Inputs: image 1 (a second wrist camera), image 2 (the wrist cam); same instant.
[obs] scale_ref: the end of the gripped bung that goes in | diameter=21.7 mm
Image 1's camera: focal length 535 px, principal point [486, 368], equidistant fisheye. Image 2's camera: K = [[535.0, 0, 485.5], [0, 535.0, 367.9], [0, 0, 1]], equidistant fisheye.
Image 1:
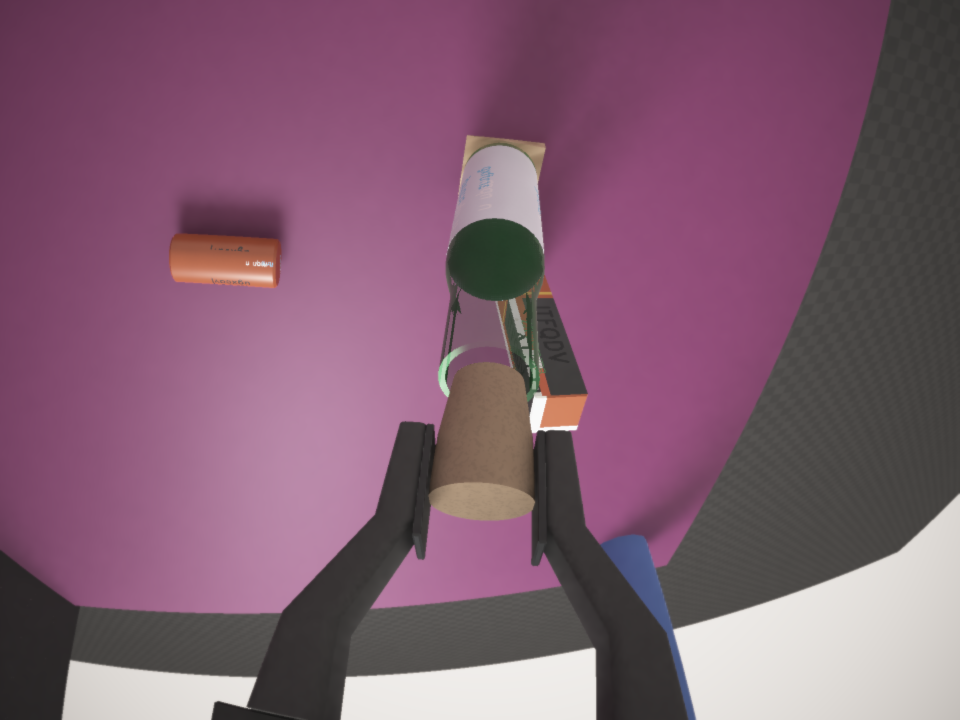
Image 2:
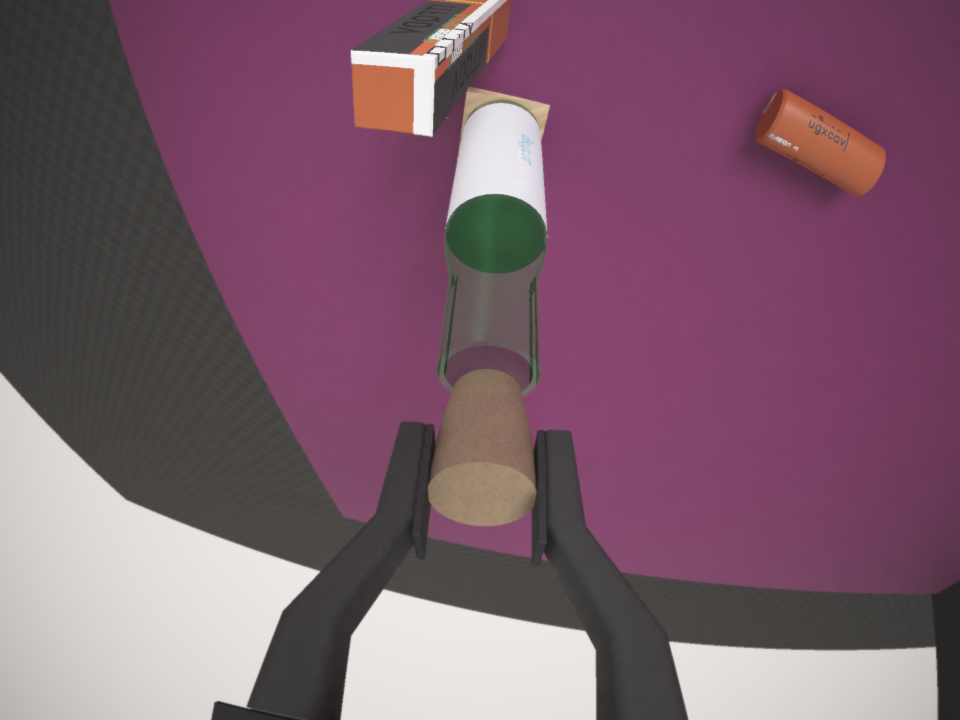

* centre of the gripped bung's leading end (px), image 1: [488, 383]
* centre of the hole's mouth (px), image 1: [488, 379]
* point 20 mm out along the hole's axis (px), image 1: [485, 441]
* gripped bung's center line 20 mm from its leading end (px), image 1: [484, 457]
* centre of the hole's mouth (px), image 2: [488, 374]
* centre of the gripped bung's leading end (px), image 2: [487, 395]
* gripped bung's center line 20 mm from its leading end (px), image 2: [483, 456]
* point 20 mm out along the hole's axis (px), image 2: [484, 444]
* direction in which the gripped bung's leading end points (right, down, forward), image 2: [0.04, -0.65, 0.76]
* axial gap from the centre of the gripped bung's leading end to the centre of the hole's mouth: 4 mm
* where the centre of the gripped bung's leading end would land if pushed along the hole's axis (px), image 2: [487, 381]
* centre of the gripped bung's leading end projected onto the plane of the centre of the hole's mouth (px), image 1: [489, 371]
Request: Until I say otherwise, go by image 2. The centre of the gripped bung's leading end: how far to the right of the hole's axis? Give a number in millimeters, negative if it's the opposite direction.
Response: 0
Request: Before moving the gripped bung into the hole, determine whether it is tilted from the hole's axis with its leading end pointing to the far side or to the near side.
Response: far side
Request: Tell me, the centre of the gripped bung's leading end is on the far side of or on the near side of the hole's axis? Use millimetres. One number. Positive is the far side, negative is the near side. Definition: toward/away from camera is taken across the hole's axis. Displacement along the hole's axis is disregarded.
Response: +3
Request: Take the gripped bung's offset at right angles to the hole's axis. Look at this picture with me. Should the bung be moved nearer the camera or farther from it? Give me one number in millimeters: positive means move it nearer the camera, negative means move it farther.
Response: +3 mm
